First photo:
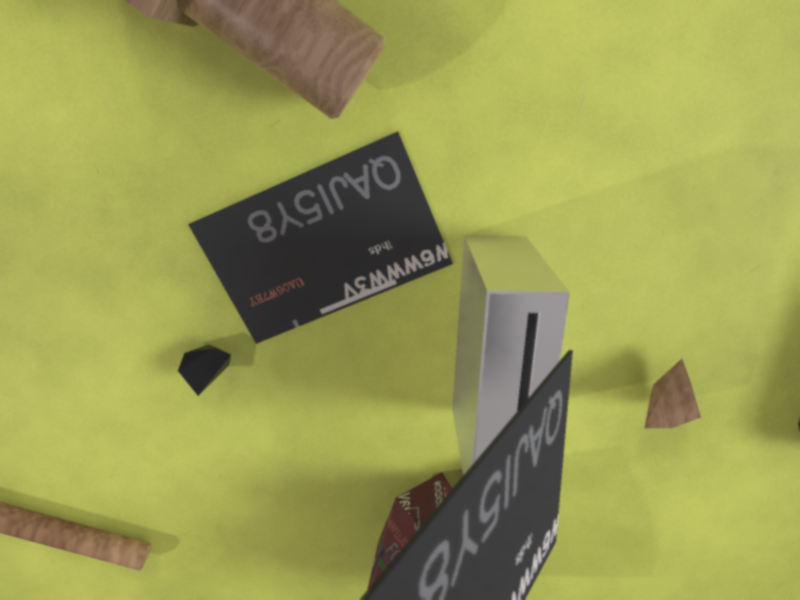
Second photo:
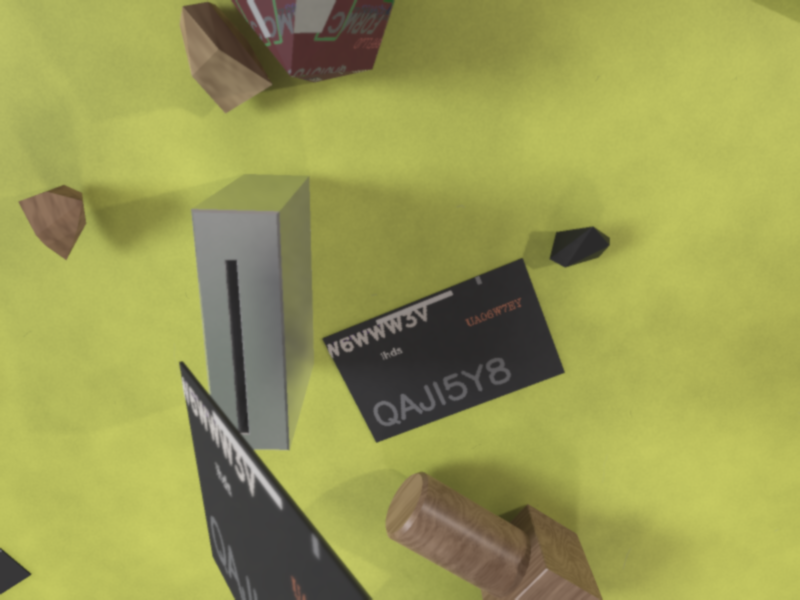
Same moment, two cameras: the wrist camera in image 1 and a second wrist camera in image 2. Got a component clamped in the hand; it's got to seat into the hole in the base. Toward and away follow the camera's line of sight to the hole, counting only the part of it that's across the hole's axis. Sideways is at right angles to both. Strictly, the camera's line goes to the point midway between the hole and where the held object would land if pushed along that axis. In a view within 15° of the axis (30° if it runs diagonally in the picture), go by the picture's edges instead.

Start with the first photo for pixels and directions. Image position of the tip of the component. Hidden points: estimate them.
(562, 452)
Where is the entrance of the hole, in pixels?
(523, 398)
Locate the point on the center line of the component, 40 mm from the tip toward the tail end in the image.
(489, 565)
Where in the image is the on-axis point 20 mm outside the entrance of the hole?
(538, 435)
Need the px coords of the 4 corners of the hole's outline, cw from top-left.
(528, 313), (539, 313), (519, 474), (509, 474)
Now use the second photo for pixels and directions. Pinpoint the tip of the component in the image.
(198, 464)
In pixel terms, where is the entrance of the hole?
(237, 351)
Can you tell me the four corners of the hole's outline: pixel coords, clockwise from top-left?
(225, 260), (236, 260), (249, 433), (238, 433)
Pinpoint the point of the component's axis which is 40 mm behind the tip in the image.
(262, 569)
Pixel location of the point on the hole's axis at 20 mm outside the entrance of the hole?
(219, 384)
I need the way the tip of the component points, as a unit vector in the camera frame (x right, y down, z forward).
[-0.56, -0.27, 0.78]
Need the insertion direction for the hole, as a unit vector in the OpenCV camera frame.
[-0.01, -0.36, 0.93]
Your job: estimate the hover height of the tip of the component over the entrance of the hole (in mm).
41.3 mm
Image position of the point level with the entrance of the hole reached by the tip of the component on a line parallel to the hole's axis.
(240, 380)
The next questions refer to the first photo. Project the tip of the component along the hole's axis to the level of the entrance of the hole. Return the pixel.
(526, 370)
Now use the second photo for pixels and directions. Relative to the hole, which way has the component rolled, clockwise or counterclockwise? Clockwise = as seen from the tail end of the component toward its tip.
Counterclockwise
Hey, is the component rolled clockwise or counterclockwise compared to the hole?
Counterclockwise
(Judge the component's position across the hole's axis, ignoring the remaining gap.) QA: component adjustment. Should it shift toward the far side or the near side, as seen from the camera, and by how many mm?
Near side, 8.5 mm
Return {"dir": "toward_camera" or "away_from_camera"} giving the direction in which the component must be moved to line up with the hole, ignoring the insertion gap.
{"dir": "toward_camera"}
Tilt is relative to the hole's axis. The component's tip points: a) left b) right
a
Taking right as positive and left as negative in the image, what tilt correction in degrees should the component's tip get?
28°
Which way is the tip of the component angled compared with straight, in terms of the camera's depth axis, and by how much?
Away from the camera, 20°
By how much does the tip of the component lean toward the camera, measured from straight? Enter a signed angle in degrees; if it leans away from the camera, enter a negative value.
-20°
